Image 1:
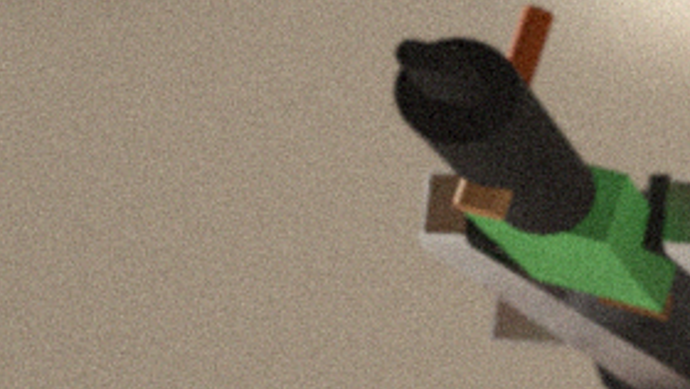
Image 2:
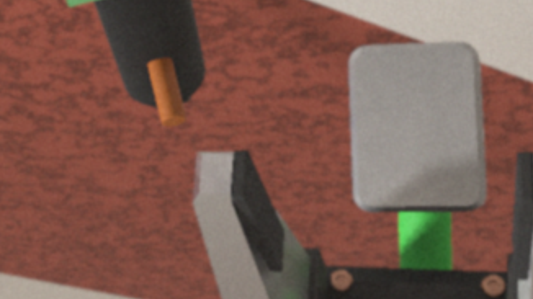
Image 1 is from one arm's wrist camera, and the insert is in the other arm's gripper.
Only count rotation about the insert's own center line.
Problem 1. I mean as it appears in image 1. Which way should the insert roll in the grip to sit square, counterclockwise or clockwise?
counterclockwise

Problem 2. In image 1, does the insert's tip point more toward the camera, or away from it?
toward
